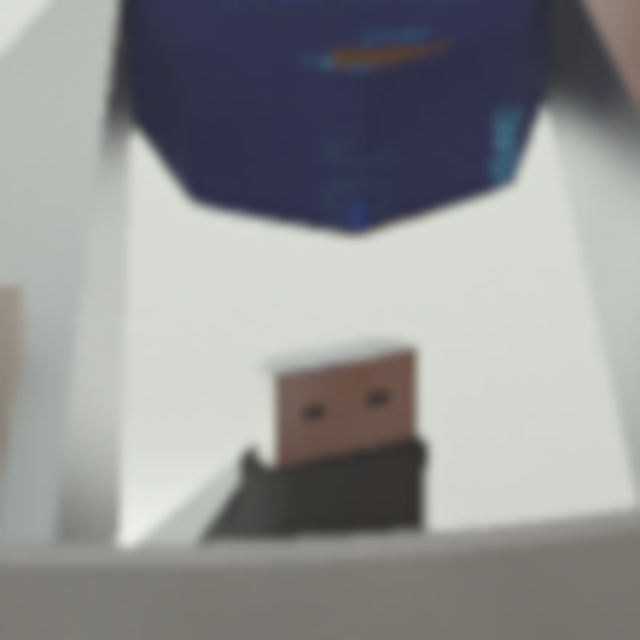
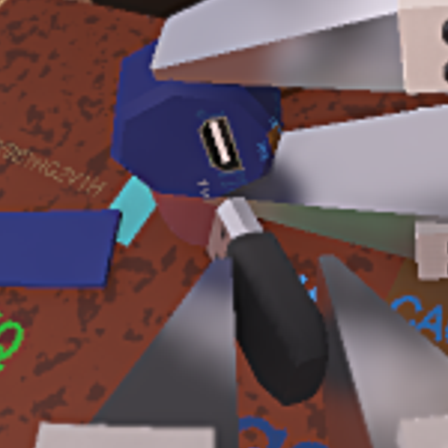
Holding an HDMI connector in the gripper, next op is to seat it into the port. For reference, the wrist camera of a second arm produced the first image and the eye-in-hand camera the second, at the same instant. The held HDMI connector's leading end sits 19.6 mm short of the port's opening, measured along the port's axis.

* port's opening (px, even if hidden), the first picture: (341, 166)
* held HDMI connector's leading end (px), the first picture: (334, 352)
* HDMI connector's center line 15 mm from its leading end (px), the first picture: (334, 504)
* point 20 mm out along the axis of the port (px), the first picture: (340, 352)
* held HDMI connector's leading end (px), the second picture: (223, 227)
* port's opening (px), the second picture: (220, 146)
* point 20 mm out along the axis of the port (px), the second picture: (220, 231)
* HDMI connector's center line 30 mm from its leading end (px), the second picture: (297, 364)
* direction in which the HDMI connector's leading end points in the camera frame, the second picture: [-0.37, -0.51, 0.78]
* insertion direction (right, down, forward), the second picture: [-0.02, -0.63, 0.78]
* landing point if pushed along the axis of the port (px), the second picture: (222, 143)
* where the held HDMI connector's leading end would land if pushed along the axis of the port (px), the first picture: (334, 170)
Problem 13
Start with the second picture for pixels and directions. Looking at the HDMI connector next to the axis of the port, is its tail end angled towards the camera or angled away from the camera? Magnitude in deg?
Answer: towards, 6°
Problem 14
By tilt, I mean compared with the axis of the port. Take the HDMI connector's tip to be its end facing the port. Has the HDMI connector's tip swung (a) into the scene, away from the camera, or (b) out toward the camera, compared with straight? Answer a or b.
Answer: a
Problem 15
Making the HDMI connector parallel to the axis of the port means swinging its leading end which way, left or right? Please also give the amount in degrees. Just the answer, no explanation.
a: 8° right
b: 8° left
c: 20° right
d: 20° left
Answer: c
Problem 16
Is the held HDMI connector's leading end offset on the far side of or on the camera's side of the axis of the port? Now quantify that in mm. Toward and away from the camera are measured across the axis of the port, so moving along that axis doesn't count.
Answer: camera's side, 0.7 mm
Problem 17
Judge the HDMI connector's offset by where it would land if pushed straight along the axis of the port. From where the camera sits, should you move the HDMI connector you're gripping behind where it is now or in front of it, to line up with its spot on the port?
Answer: Behind
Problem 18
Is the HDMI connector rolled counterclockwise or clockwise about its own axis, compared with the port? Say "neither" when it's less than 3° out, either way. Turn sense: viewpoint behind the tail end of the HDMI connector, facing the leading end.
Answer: clockwise
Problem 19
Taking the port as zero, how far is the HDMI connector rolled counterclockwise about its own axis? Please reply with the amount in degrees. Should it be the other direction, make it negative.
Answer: -25
